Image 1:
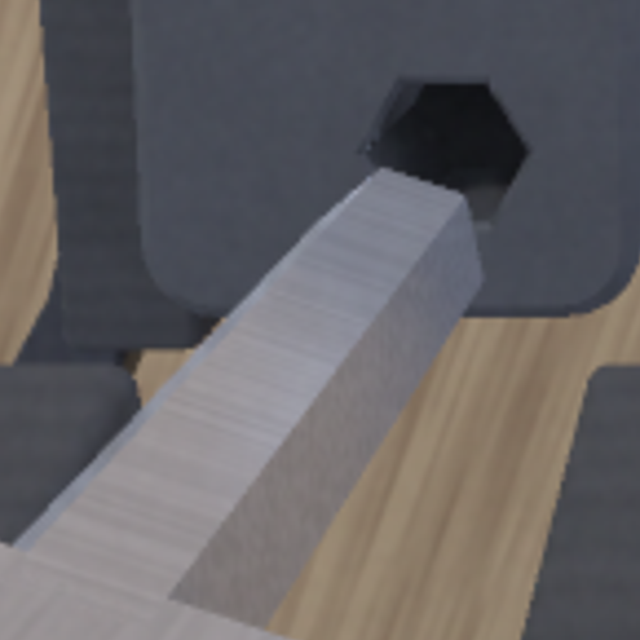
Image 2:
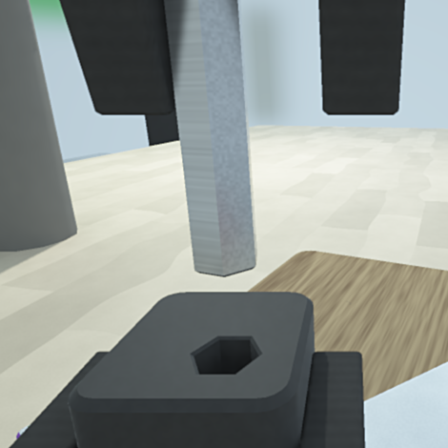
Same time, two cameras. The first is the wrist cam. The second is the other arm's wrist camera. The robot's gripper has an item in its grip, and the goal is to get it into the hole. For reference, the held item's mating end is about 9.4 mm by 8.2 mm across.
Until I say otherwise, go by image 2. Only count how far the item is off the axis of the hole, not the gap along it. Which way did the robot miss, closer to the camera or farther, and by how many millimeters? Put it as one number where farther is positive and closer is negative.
-1 mm

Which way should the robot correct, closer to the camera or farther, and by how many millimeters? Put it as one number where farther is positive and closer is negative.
+1 mm

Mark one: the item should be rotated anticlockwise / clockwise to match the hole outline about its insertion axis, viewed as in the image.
anticlockwise

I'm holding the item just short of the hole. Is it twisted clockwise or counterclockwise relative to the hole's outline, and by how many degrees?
Clockwise, 19 degrees.
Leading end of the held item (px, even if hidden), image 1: x=403, y=248
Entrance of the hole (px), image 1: x=445, y=155
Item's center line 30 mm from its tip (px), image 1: x=176, y=538
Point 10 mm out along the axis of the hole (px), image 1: x=399, y=211
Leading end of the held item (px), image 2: x=227, y=265
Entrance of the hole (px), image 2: x=226, y=353
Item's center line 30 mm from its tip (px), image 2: x=208, y=41
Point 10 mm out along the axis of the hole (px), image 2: x=220, y=294
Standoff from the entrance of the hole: 15 mm
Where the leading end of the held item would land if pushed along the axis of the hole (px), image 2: x=235, y=355
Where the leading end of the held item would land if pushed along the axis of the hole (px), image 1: x=471, y=160

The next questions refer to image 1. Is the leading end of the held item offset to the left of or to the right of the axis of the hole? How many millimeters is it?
Right, 2 mm
